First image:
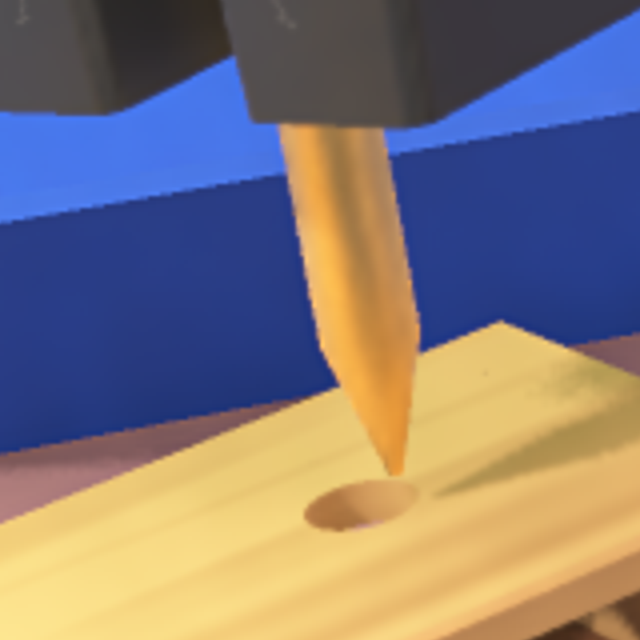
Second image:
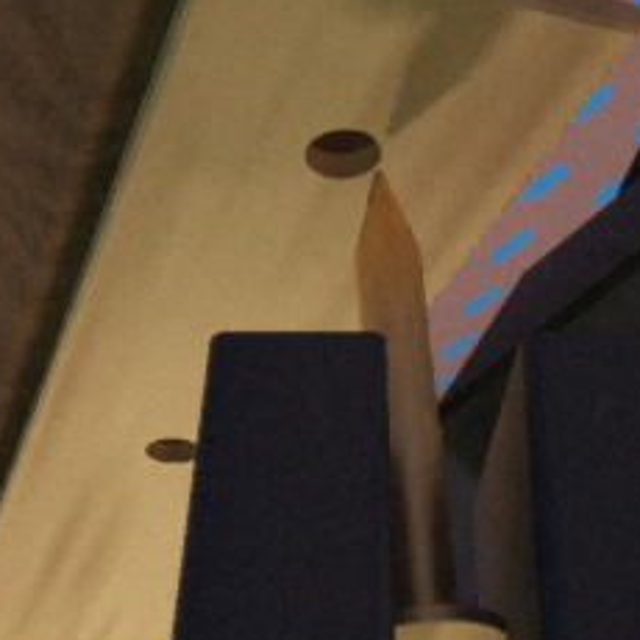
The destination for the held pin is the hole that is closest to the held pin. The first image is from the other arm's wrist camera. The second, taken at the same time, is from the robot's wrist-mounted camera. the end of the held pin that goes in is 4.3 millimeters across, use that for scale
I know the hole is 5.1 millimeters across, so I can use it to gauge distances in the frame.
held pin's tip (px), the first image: (395, 473)
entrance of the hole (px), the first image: (361, 504)
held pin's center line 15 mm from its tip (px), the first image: (334, 150)
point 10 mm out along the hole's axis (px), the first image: (313, 295)
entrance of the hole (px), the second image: (343, 154)
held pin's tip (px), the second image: (378, 173)
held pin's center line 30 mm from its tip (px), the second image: (421, 596)
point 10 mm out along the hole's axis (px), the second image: (348, 283)
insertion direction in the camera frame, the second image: [-0.02, -0.93, 0.38]
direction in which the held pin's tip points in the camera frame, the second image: [-0.06, -0.92, 0.38]
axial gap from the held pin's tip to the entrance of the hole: 1.7 mm
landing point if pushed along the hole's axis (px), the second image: (377, 151)
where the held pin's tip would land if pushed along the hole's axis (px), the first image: (403, 509)
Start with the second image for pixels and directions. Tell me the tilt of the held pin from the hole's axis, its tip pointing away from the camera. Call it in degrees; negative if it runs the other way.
0
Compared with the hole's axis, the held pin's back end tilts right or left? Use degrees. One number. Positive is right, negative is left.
2
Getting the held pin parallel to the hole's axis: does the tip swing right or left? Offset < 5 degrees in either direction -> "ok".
ok
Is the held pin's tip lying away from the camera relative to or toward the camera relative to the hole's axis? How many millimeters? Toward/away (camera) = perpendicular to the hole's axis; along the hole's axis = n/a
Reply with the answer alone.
toward, 0.1 mm
